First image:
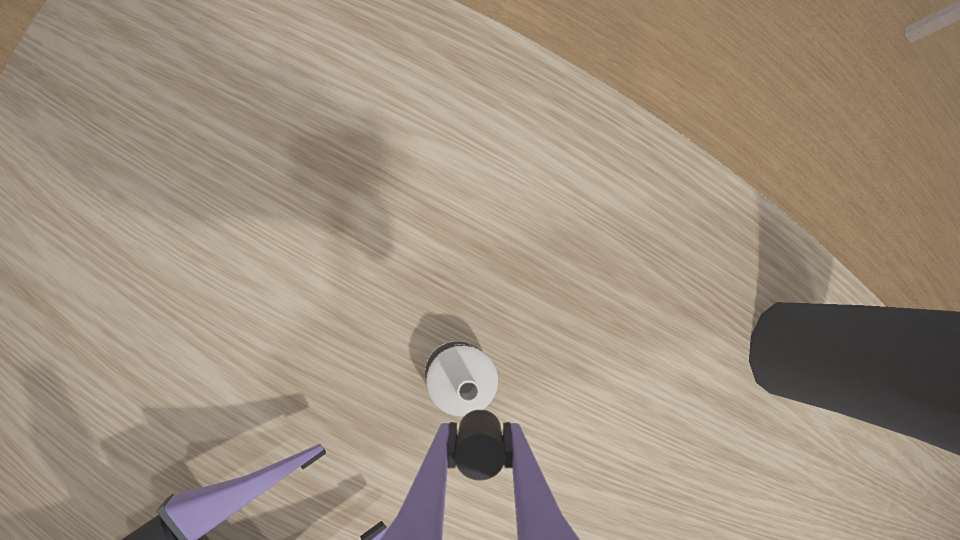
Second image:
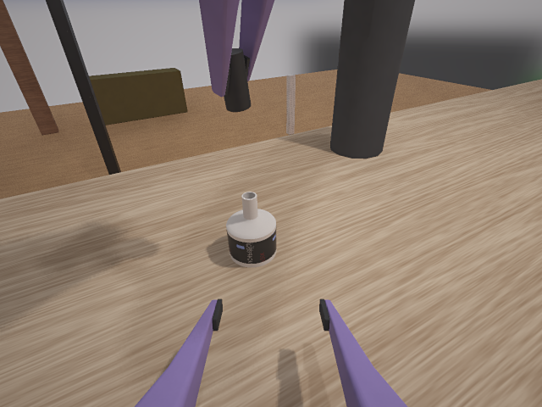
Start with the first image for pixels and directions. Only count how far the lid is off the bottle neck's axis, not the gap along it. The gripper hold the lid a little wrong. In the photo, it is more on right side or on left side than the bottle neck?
Left side
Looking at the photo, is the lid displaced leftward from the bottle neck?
Yes
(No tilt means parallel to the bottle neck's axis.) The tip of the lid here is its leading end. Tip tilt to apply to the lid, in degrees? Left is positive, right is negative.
+9°
